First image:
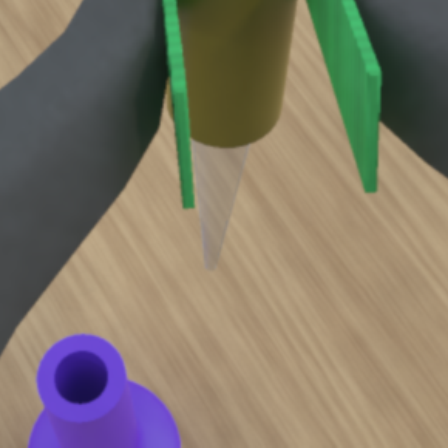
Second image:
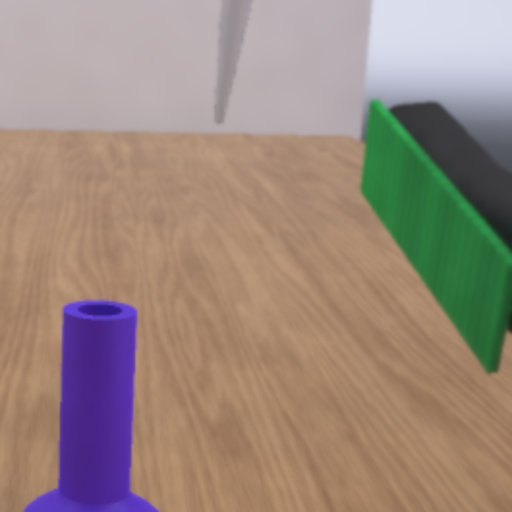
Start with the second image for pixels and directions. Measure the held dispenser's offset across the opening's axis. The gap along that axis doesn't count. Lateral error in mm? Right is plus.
20.8 mm
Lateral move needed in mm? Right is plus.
-20.8 mm
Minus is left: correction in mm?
-20.8 mm
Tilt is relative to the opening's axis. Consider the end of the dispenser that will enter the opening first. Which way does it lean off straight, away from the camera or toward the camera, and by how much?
Toward the camera, 4.2°
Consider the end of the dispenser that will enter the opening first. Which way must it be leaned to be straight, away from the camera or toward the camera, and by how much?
Away from the camera, 4.2°
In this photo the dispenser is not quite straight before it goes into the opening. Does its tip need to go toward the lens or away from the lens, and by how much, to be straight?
Away from the lens, 4.2°
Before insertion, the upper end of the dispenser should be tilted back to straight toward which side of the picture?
Left
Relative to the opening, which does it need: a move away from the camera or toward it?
away
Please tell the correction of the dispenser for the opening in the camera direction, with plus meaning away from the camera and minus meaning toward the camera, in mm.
+7.0 mm
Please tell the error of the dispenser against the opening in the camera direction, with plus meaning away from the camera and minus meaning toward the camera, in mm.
-7.0 mm
